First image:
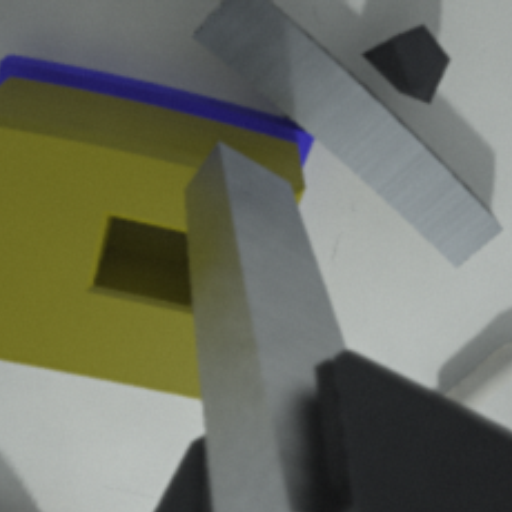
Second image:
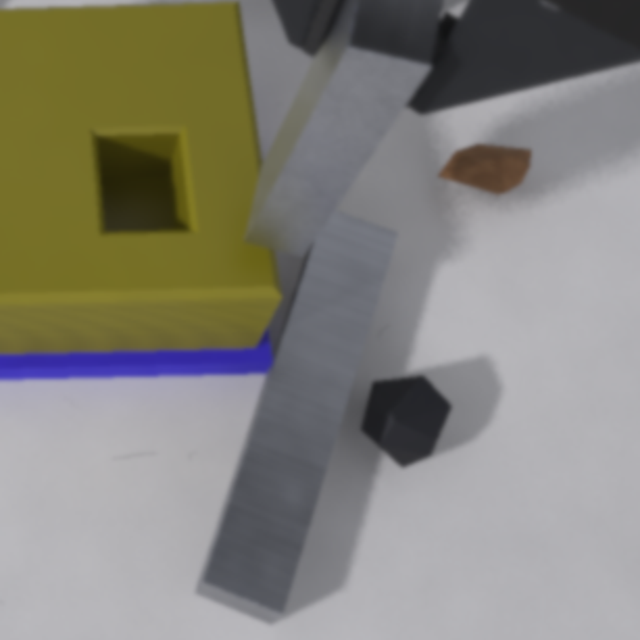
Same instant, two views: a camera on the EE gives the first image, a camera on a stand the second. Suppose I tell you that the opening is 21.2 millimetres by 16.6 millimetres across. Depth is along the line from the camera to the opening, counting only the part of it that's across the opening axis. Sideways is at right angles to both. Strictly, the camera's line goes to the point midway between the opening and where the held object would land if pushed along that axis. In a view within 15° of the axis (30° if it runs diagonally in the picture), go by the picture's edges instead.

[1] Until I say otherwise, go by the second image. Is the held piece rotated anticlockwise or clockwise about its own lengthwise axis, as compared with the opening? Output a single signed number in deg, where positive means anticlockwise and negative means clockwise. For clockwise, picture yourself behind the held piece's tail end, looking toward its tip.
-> -18

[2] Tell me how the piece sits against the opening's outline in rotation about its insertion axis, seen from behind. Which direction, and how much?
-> Clockwise, 18 degrees

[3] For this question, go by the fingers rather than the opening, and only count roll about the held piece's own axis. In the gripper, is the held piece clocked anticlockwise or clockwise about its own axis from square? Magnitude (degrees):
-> 19° anticlockwise

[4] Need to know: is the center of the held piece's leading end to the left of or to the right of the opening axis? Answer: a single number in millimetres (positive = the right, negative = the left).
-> 26.4

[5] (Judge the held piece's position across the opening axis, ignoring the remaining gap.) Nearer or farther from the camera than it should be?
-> nearer

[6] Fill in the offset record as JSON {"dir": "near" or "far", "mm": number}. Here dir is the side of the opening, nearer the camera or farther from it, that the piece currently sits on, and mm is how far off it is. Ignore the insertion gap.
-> {"dir": "near", "mm": 0.7}

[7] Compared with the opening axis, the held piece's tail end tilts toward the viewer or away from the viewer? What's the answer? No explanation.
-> toward

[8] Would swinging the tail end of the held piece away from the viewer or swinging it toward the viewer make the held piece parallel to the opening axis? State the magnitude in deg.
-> 7° away

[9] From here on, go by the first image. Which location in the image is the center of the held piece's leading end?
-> (237, 185)

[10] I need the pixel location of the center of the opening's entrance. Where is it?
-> (149, 264)

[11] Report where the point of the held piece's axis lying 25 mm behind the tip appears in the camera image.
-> (251, 252)

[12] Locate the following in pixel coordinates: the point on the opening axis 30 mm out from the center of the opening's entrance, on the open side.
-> (132, 346)

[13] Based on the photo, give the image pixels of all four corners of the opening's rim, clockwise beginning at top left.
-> (107, 216), (211, 240), (190, 309), (91, 288)

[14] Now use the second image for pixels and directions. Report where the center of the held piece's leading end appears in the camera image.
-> (281, 211)

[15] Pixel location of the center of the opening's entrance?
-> (143, 179)

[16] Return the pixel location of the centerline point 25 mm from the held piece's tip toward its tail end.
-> (308, 164)

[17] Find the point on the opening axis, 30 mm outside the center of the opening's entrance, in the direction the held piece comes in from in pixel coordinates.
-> (163, 103)

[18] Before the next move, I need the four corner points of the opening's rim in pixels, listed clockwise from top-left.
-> (96, 132), (180, 130), (192, 227), (105, 229)

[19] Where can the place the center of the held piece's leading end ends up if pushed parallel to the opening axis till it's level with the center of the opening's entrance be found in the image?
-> (274, 228)

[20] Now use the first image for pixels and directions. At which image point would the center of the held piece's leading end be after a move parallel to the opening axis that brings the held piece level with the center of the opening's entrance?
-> (237, 171)
